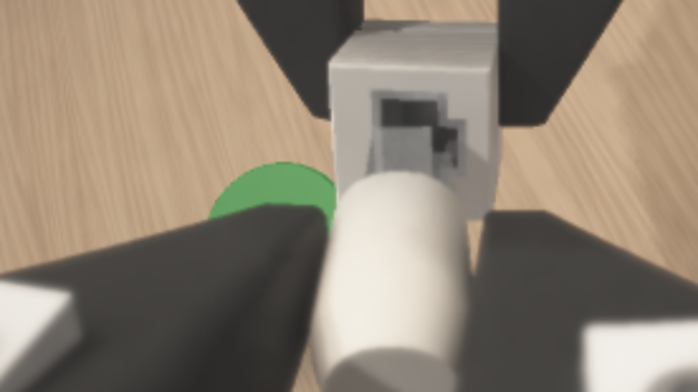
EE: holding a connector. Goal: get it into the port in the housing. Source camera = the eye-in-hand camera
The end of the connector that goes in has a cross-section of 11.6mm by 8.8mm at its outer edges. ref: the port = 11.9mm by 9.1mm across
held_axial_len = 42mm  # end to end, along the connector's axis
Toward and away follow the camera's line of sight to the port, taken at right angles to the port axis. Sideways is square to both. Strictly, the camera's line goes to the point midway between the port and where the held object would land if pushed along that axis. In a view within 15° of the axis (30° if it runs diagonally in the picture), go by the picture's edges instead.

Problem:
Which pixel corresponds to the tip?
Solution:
[404, 172]
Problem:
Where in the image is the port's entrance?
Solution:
[410, 146]
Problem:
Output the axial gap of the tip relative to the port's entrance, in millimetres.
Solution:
4.1
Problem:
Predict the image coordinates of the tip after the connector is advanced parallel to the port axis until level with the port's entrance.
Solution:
[410, 159]
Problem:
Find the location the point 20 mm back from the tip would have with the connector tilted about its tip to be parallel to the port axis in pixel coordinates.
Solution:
[371, 256]
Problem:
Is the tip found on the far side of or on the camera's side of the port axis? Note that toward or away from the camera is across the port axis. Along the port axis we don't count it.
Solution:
far side
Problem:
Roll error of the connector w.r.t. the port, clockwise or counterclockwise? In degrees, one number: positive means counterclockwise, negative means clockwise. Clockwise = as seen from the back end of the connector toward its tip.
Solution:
1
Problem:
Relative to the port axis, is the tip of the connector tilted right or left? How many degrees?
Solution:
7 deg left
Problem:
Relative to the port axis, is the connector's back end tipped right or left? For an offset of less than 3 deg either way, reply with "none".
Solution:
right
